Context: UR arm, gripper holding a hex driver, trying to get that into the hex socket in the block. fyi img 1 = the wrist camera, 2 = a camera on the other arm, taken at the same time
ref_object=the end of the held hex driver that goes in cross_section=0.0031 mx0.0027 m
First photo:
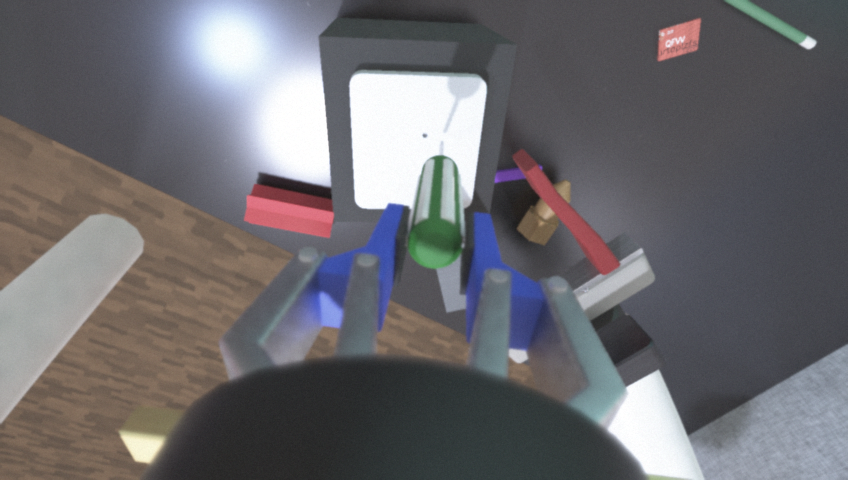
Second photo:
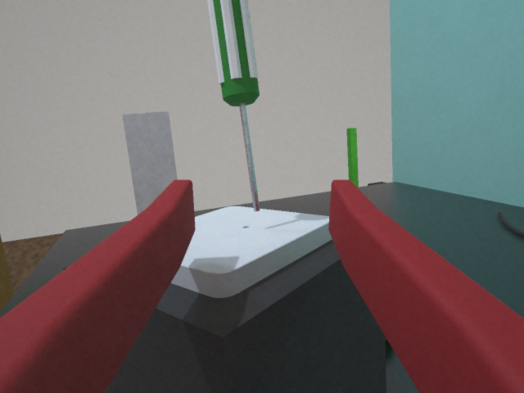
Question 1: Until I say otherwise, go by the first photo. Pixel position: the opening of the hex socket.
(425, 135)
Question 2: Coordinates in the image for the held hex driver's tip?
(442, 142)
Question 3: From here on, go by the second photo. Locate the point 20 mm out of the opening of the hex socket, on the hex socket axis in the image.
(242, 189)
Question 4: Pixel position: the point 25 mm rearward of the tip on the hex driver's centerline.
(250, 161)
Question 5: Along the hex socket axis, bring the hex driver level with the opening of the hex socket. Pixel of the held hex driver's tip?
(258, 229)
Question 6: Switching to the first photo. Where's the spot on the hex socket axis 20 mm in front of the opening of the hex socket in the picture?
(427, 147)
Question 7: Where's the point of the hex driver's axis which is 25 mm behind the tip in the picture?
(441, 154)
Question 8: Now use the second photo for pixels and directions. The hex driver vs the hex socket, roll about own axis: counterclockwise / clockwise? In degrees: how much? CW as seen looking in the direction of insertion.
Hard to tell from this view: somewhere between 41° clockwise and 7° counterclockwise. A closer look or another angle would help.
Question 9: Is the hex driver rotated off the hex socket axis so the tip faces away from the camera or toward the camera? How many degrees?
9° toward
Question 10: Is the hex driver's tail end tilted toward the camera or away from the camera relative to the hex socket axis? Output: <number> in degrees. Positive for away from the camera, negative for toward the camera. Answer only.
+9
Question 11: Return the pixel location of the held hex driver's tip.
(257, 211)
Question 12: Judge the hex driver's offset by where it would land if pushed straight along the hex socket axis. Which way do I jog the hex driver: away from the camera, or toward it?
away
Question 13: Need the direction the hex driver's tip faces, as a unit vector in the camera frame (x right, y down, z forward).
[0.14, 0.99, 0.04]
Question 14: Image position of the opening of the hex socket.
(245, 226)
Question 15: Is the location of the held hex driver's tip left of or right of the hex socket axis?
Right
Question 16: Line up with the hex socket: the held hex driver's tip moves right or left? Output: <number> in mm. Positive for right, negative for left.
-6.3
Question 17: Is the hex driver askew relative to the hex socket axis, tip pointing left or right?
Right
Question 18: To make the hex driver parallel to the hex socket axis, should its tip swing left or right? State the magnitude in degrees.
3° left
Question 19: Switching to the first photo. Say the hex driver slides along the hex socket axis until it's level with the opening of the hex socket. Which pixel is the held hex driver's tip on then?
(440, 137)
